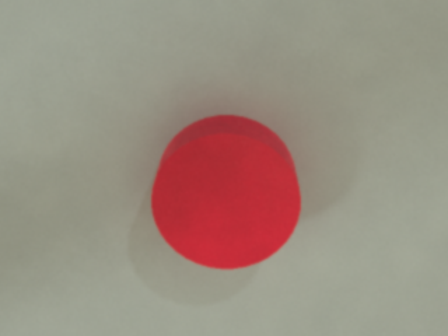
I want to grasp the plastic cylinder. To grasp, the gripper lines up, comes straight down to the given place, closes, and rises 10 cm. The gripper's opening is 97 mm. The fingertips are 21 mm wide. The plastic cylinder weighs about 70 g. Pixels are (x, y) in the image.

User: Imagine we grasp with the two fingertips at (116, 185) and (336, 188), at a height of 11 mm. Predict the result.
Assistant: It's held firmly, and lifts cleanly.
